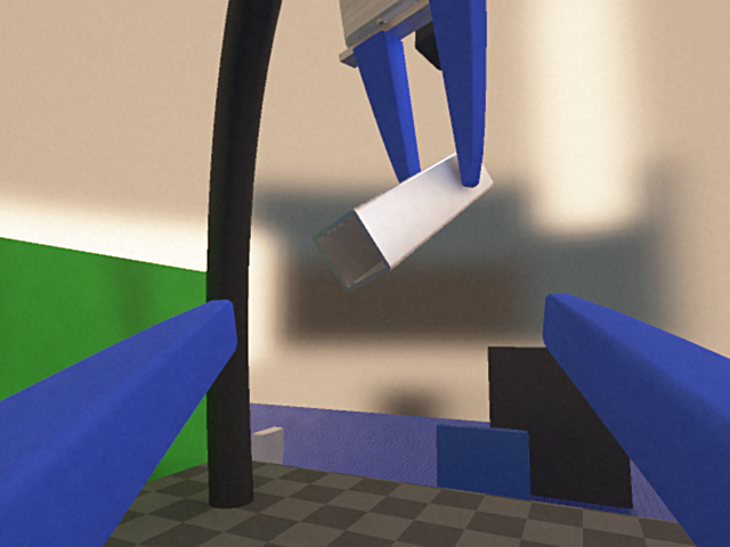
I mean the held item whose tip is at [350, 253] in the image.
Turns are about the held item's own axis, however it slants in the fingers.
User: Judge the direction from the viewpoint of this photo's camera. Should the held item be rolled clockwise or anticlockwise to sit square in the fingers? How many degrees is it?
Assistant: 12 degrees clockwise
